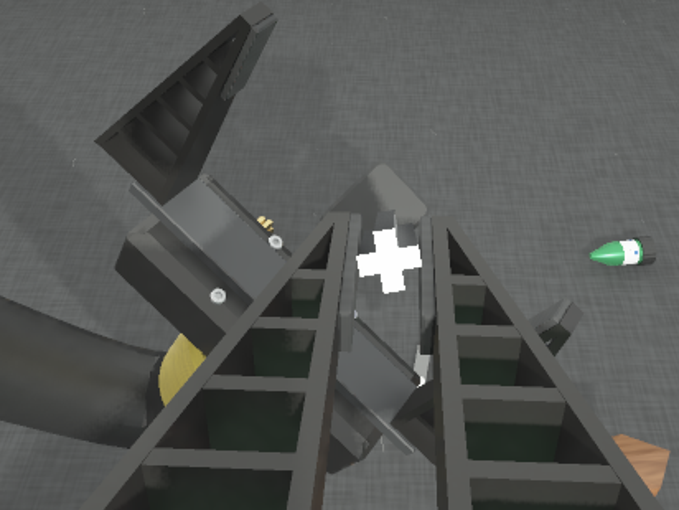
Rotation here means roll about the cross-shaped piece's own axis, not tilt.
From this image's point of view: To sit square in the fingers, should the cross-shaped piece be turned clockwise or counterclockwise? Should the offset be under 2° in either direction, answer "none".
Clockwise
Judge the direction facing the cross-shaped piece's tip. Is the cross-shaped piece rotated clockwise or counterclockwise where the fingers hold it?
Clockwise
